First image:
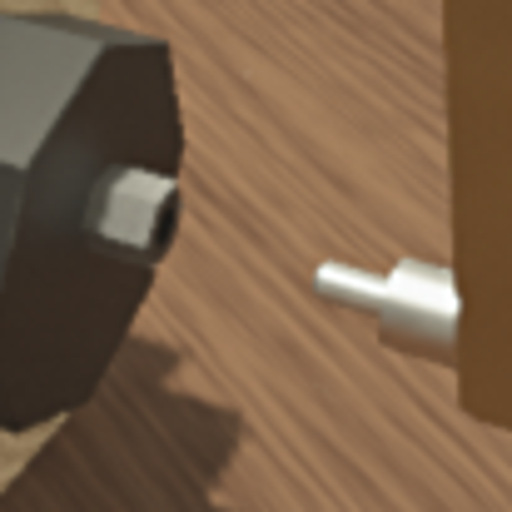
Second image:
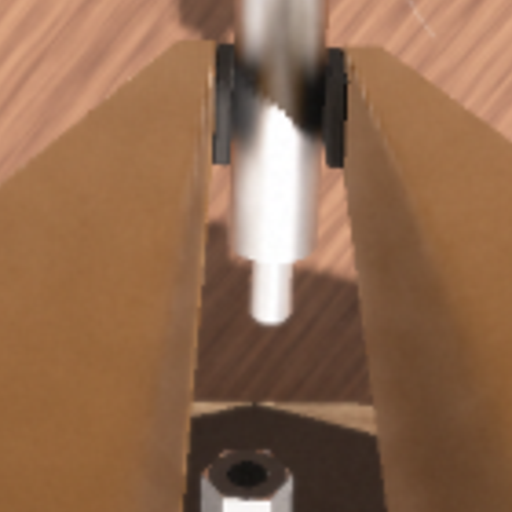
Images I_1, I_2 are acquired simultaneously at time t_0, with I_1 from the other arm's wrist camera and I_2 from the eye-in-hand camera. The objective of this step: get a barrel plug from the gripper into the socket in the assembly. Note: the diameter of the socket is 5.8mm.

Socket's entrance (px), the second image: (247, 474)
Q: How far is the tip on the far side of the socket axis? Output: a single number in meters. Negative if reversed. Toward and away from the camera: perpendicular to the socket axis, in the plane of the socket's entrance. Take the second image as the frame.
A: 0.000
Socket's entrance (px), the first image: (165, 226)
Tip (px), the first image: (318, 279)
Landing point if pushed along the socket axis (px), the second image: (263, 477)
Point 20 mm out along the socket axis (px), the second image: (252, 342)
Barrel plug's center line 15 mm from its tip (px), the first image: (423, 311)
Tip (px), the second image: (269, 317)
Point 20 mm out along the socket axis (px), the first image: (296, 266)
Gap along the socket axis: 0.024 m
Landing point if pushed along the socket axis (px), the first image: (158, 230)
